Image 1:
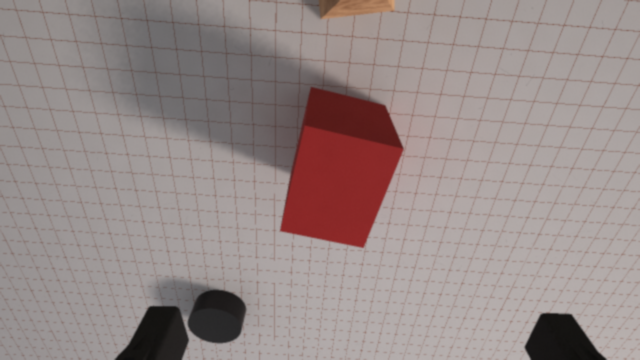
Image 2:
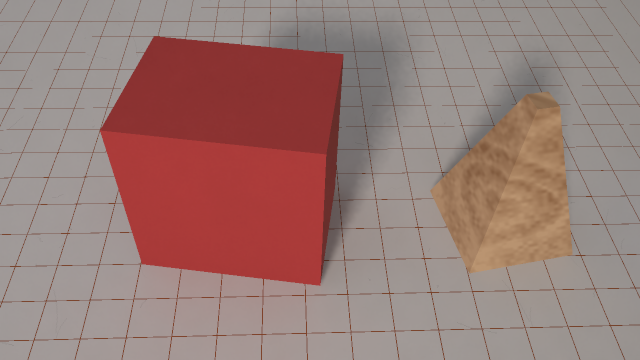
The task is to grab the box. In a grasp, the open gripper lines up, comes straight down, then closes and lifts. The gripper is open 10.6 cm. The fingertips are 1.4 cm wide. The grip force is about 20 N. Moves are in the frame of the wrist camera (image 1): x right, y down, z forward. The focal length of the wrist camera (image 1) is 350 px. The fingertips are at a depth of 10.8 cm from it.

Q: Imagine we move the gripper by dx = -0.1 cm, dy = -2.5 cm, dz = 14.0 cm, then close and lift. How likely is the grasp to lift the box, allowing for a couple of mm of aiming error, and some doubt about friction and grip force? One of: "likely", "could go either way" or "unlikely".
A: could go either way
